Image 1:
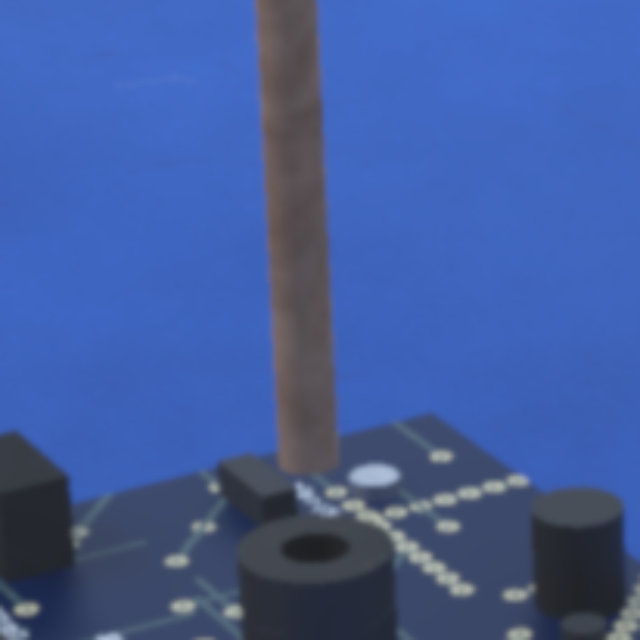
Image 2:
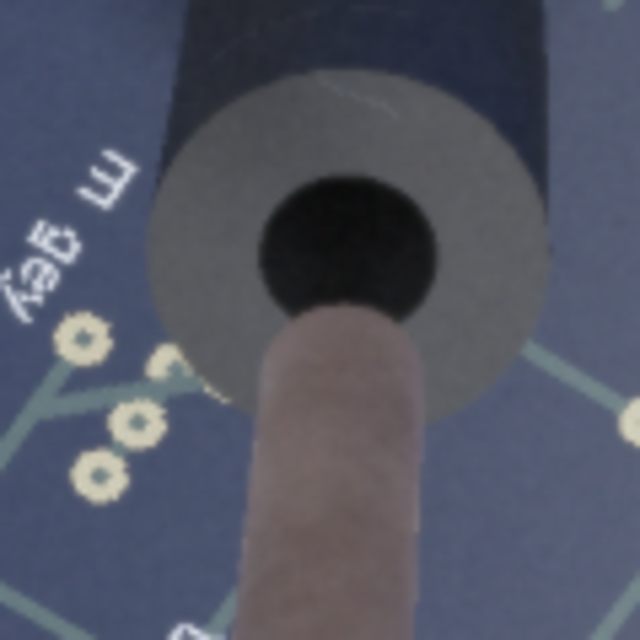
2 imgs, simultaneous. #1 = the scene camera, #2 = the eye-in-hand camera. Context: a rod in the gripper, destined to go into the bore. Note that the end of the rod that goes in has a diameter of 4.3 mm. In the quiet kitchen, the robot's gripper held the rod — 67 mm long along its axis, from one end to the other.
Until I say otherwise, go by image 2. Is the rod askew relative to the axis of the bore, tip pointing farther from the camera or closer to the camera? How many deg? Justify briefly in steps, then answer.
Tip at [342, 379]
10 mm back along its center line: [327, 582]
If it were straight, that would be at [326, 582]
The difference has a component of 0.2 px closer to the camera
At about 37.15 px/mm, that's 0.2 / 37.15 = 0.0 mm
Its back end leans asin(0.0 / 10) = 0° that way
So: 0°
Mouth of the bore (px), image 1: [315, 548]
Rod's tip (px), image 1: [309, 462]
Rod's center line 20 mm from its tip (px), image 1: [296, 200]
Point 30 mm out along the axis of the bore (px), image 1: [296, 156]
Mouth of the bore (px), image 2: [348, 256]
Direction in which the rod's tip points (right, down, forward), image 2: [0.00, -0.24, 0.97]
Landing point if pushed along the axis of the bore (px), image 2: [352, 260]
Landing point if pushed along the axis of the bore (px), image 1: [313, 548]
